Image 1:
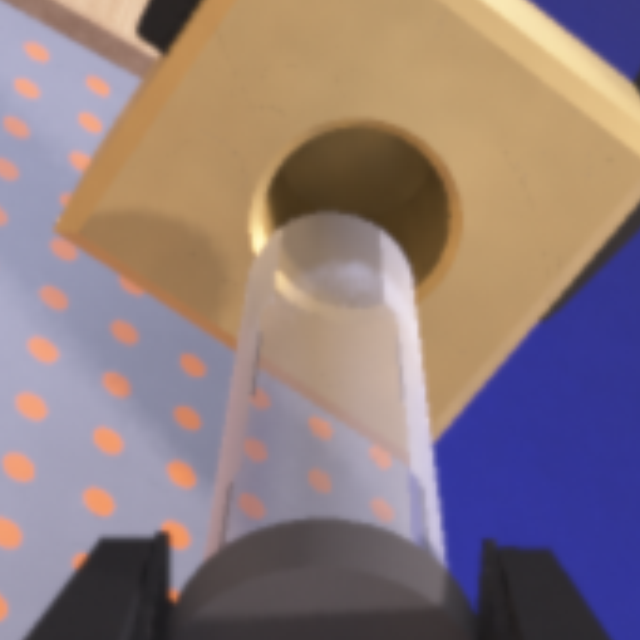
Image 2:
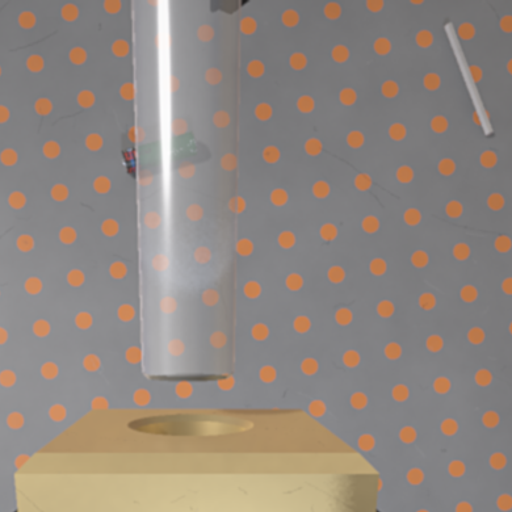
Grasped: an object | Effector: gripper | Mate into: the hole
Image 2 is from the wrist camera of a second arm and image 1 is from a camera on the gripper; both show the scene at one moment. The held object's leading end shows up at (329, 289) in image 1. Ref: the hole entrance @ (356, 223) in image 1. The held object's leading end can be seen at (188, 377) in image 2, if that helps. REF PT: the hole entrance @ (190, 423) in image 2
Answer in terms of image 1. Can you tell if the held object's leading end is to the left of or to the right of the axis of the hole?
Left

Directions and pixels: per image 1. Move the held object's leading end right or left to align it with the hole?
Right
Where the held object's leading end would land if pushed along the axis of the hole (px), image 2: (188, 419)
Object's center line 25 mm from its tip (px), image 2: (187, 233)
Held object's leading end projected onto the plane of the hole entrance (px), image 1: (330, 263)

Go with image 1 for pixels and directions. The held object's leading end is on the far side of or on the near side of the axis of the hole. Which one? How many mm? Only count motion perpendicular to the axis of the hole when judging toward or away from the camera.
4.6 mm to the far side

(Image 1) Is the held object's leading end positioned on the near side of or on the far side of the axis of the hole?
Far side

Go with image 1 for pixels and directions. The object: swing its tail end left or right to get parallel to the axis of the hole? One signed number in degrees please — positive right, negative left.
-0.3
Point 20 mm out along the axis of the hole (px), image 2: (190, 309)
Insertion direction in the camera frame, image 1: [0.01, -0.47, 0.88]
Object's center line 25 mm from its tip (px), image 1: (328, 386)
